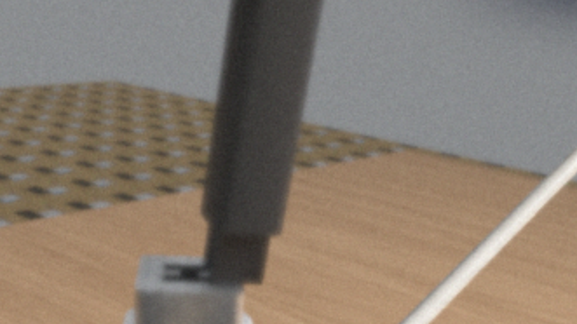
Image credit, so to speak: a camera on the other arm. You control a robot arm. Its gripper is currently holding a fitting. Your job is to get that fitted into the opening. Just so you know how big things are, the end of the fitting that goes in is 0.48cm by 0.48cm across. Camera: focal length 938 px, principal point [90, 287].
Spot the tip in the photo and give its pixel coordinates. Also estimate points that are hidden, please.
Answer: [231, 274]
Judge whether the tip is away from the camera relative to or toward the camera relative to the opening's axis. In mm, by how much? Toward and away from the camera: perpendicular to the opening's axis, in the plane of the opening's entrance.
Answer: 2 mm toward
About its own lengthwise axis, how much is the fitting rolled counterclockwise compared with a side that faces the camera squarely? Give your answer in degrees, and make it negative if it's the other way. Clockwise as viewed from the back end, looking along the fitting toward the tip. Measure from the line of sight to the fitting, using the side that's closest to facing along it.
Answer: 17
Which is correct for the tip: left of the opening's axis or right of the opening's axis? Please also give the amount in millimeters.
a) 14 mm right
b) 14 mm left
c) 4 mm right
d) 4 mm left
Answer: c
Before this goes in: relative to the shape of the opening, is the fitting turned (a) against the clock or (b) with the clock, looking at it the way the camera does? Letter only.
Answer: a
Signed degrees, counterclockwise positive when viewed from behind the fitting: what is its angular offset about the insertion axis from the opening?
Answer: +13
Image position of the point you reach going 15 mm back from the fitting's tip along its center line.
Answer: [256, 123]
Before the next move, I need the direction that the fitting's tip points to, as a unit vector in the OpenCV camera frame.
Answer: [-0.10, 0.93, 0.37]
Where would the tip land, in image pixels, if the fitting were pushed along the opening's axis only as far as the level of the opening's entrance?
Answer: [231, 281]
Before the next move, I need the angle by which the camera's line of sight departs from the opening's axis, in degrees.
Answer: 70
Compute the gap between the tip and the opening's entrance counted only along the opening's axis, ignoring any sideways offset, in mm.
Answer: 1
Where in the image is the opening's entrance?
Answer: [189, 273]
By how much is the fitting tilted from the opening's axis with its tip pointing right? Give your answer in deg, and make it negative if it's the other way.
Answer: -5
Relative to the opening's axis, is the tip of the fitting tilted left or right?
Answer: left
